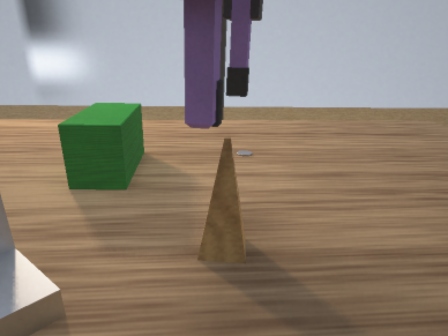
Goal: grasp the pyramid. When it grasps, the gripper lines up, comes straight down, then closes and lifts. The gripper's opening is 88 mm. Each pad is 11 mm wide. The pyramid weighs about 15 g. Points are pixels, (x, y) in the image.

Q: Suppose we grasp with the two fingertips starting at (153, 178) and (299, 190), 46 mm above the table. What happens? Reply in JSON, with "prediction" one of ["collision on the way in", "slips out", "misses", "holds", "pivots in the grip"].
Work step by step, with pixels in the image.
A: Way in: clear.
The fingers overlap it by 28 mm from their tips.
Width at the pads: 13 mm
Once gripped, the pads press on it about 10° from head-on.
Weight: about 15 g
Center of mass: (223, 221), 0 mm horizontally from the middle of where it's gripped
The pads can hold that.
Answer: {"prediction": "holds"}
